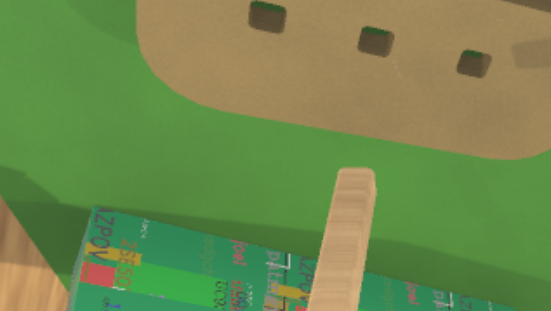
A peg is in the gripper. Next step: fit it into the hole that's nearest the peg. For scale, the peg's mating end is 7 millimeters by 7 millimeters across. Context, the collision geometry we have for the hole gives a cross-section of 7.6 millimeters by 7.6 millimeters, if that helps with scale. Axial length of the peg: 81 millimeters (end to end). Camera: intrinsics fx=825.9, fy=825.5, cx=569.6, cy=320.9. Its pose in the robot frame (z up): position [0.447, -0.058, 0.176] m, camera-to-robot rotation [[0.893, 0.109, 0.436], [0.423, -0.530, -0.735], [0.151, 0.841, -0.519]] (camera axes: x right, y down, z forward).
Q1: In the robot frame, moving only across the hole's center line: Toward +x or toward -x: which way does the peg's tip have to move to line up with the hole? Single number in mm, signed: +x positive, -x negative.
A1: 4.3

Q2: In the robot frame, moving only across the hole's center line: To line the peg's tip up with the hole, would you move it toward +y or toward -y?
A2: +y

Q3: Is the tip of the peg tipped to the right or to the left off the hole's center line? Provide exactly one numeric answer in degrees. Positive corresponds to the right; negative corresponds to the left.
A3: 6

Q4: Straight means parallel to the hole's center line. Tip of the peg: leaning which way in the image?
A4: Right

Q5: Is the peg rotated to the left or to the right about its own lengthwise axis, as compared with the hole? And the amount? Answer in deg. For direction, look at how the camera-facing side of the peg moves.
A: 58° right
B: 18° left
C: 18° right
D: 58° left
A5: B

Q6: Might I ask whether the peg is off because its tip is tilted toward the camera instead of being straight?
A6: No

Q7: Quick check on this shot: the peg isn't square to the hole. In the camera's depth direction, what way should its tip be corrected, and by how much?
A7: Toward the camera, 15°

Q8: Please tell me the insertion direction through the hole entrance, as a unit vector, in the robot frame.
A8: [0.00, 0.00, -1.00]

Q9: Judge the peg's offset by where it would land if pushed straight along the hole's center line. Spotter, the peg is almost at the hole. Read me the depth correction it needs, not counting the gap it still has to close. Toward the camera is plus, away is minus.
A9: +1.3 mm

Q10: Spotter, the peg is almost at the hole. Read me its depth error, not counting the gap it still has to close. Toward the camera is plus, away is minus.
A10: -1.3 mm

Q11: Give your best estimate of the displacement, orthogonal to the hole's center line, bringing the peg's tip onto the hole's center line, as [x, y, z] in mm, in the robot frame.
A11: [4.3, 2.5, 0.0]

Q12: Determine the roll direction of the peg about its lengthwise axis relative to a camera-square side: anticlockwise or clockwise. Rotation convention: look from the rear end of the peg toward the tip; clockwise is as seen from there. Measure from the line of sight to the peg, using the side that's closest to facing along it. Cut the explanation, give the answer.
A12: anticlockwise

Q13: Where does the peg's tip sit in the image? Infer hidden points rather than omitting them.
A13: (357, 181)

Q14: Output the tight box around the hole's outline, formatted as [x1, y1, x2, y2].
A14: [356, 24, 396, 58]

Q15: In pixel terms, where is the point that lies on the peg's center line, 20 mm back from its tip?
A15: (346, 241)

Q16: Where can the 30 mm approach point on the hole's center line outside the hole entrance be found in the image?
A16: (380, 136)

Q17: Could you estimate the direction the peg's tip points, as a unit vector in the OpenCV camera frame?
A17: [-0.08, -0.68, 0.73]

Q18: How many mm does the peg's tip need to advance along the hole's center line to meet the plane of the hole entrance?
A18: 41.5 mm

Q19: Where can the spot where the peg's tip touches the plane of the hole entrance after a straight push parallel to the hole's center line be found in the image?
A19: (354, 45)

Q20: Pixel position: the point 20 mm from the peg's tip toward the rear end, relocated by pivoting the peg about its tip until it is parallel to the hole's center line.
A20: (359, 260)
